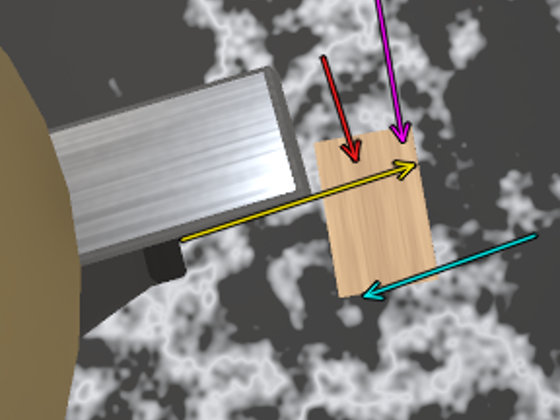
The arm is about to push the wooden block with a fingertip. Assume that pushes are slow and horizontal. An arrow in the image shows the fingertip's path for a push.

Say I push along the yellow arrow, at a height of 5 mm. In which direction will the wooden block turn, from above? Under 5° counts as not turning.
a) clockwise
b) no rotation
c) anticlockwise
a
